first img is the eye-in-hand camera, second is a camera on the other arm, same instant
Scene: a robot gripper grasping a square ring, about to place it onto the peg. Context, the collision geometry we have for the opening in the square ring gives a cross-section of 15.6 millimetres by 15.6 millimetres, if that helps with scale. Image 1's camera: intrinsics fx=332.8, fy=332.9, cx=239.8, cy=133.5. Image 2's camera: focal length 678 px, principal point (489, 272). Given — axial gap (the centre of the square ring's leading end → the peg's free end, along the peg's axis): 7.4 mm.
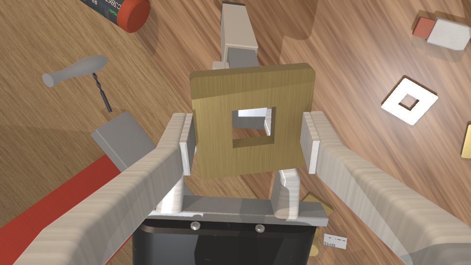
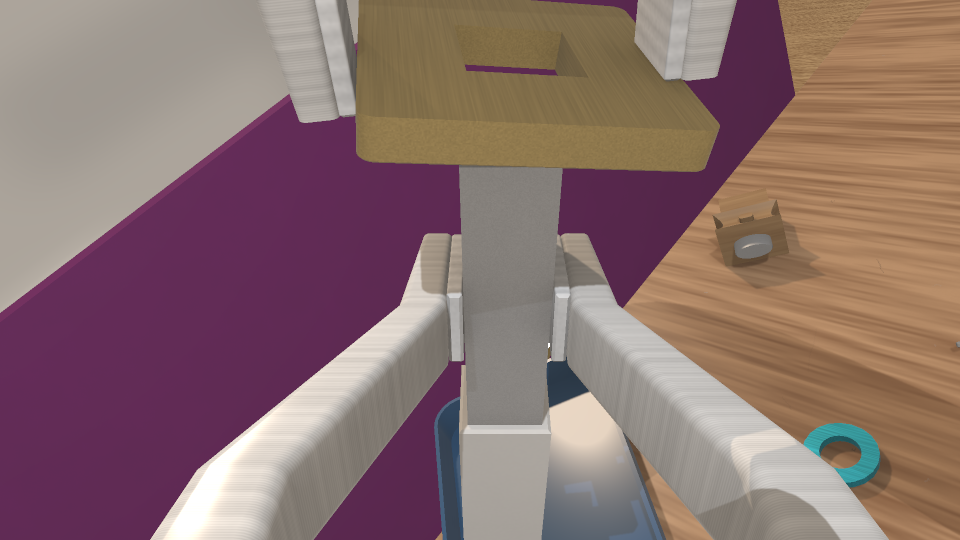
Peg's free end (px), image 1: (248, 113)
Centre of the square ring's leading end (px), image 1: (250, 120)
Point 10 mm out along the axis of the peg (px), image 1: (250, 126)
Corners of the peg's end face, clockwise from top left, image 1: (232, 95), (268, 98), (262, 129), (228, 126)
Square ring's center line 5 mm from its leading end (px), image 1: (253, 127)
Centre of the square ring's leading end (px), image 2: (512, 89)
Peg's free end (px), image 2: (509, 141)
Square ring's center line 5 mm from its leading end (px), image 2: (517, 54)
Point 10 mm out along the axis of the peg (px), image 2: (511, 75)
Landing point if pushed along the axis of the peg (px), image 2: (511, 137)
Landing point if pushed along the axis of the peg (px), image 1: (249, 110)
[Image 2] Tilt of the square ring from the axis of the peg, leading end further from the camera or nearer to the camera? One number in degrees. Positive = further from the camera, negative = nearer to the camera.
-1
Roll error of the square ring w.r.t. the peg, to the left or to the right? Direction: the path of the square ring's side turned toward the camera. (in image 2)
Right
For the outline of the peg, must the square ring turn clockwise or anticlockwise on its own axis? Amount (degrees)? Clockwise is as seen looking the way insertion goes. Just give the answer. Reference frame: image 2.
8° clockwise
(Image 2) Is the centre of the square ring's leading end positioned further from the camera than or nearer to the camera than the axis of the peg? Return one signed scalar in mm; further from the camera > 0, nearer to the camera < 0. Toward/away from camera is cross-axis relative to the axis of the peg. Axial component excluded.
+1.2
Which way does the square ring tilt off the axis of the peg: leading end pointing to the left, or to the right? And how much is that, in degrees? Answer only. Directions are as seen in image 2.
7° left
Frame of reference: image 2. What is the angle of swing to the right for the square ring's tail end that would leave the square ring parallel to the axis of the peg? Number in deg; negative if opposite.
-7
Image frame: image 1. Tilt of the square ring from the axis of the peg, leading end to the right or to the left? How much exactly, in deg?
7° left
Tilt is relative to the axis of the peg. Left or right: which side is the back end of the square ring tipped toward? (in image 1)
Right
